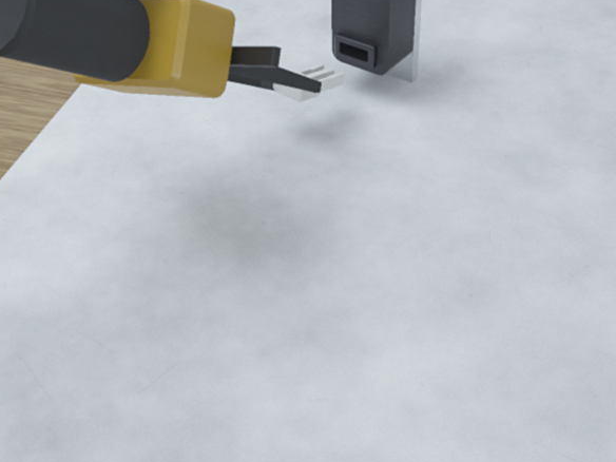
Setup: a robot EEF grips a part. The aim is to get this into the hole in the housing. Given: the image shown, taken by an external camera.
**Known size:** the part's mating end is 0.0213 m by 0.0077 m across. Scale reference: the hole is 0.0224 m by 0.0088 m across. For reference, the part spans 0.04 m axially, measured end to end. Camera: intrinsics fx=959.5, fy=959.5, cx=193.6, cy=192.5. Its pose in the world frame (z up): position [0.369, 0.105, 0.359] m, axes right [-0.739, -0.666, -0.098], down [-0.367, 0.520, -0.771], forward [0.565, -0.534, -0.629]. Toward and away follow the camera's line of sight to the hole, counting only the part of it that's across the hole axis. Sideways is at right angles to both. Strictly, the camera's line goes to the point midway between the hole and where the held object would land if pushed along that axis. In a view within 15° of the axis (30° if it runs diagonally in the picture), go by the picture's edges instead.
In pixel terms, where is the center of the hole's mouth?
(353, 52)
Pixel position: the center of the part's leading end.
(332, 74)
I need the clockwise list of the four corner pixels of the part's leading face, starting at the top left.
(321, 63), (344, 73), (343, 84), (320, 75)
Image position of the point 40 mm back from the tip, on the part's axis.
(286, 88)
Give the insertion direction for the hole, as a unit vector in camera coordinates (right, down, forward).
[0.67, -0.52, 0.53]
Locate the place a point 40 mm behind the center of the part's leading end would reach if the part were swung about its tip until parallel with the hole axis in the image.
(293, 104)
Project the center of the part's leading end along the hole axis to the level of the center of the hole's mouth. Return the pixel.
(352, 59)
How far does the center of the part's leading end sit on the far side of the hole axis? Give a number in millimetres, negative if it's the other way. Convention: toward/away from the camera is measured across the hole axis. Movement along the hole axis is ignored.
+4.8
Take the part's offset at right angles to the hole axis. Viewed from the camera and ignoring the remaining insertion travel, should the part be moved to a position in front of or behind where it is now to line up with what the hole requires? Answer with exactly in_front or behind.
in_front
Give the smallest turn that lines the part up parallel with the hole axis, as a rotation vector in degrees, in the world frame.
[-12, 0, 8]
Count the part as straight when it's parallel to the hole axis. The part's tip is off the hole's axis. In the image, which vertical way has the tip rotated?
Down
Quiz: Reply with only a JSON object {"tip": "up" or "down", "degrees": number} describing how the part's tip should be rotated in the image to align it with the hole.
{"tip": "up", "degrees": 14}
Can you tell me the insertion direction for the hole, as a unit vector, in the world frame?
[0.00, -1.00, 0.00]
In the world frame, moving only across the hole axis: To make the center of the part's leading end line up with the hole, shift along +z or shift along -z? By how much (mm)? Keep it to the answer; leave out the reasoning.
+z, 5.6 mm
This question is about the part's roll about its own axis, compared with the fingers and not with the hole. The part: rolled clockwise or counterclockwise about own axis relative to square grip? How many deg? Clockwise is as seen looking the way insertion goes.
Clockwise, 16°
